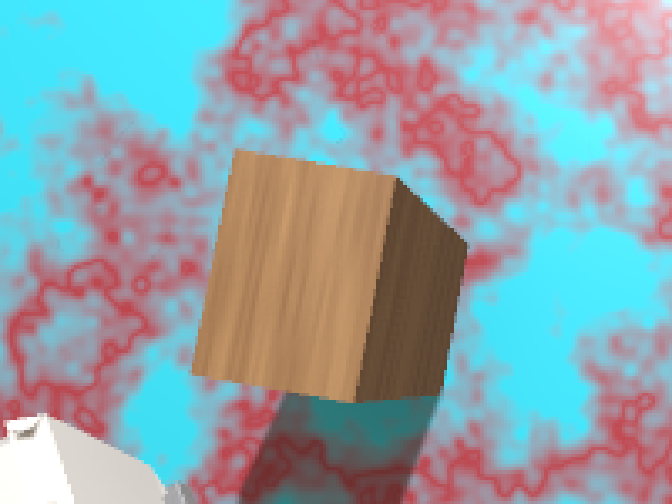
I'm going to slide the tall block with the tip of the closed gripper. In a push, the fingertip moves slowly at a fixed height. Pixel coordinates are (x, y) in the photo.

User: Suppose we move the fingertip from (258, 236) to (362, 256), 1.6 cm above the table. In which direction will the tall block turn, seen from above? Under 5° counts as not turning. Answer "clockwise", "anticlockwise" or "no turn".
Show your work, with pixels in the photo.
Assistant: In the photo, it goes mostly right.
The center of mass is at (358, 296). Projected to the push's height, it's at (391, 306).
The push's line passes above the center of mass.
Pushing right, above the center of mass, turns it clockwise.
Answer: clockwise
